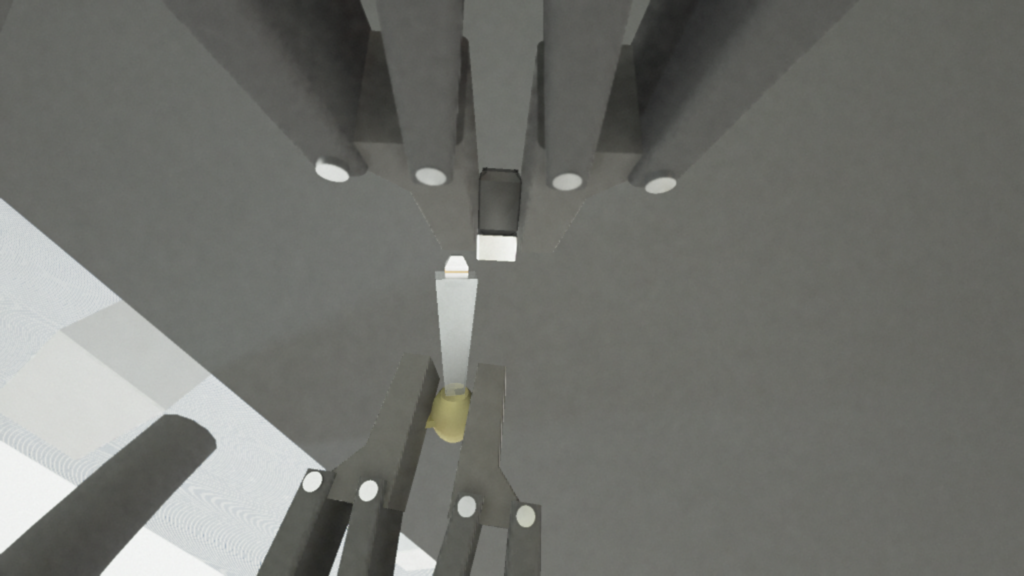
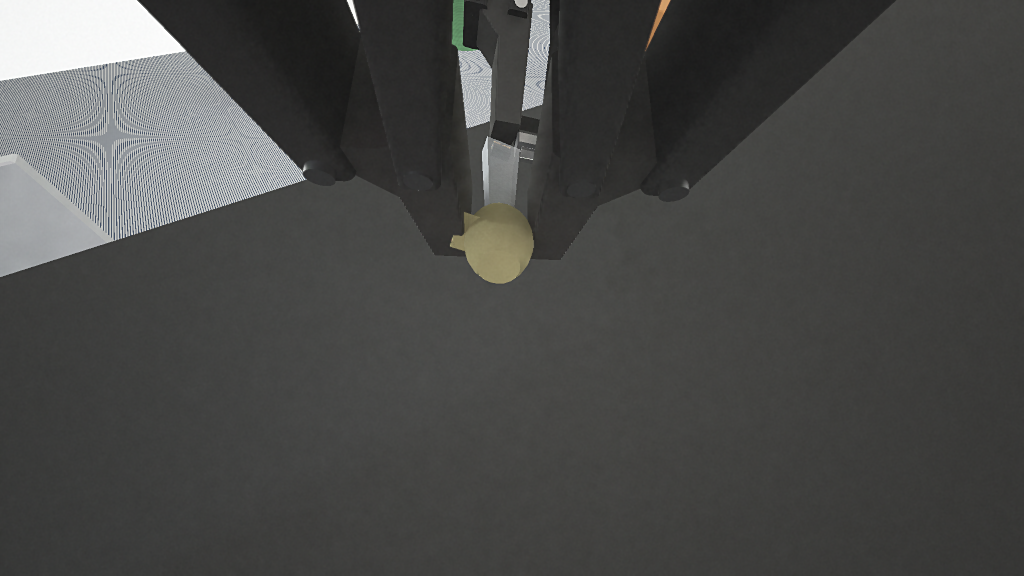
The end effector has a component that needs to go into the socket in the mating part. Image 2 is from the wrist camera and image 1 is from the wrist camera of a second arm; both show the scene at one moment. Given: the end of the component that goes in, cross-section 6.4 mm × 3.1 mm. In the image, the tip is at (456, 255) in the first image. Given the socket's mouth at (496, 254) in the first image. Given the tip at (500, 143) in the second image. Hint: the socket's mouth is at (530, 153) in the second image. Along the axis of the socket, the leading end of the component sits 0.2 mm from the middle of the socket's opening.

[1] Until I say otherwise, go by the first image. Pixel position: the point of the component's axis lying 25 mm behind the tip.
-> (455, 329)
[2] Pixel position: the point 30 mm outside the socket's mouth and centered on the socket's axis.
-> (491, 335)
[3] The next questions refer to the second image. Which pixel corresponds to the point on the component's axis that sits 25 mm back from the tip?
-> (500, 175)
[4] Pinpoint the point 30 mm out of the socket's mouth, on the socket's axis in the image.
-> (533, 202)
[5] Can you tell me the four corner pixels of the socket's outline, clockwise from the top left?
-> (522, 146), (541, 150), (538, 160), (519, 156)
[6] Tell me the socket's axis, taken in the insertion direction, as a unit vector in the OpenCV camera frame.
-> [0.00, -0.75, 0.66]
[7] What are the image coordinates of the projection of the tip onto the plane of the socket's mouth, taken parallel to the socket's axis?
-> (500, 143)
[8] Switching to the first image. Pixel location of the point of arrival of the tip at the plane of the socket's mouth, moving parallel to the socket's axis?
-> (456, 254)
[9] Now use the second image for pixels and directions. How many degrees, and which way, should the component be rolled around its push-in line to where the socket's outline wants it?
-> 9° counterclockwise.
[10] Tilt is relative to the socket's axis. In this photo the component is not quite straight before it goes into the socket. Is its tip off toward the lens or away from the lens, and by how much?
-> Away from the lens, 6°
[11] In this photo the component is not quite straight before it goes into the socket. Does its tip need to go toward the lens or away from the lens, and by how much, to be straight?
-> Toward the lens, 6°
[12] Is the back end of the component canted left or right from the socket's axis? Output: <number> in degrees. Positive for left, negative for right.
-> -1
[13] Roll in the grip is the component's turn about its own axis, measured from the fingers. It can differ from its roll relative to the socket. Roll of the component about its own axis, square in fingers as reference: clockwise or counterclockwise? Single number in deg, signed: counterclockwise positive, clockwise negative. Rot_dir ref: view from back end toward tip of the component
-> -19
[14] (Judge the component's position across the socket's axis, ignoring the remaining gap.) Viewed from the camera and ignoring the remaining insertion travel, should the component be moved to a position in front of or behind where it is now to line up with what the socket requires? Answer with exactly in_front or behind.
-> behind
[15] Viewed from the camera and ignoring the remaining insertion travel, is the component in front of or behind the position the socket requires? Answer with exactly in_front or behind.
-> in_front
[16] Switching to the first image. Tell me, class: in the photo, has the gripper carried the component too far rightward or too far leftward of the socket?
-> It has carried it too far leftward.
